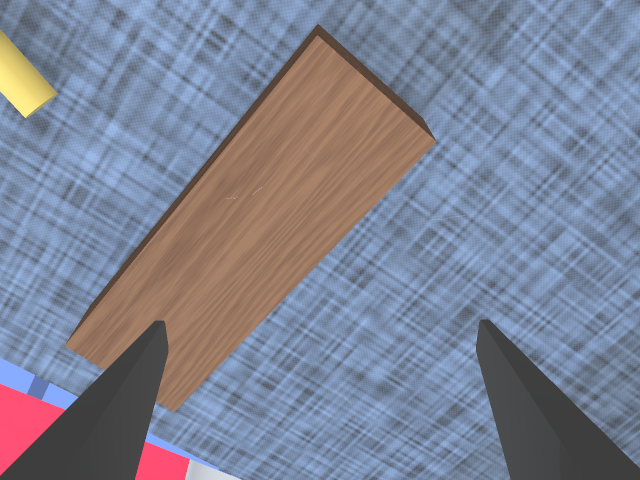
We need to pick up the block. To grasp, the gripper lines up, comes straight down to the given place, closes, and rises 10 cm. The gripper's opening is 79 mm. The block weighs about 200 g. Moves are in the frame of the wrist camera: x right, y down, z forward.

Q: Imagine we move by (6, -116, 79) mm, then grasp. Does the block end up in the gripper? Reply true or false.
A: false
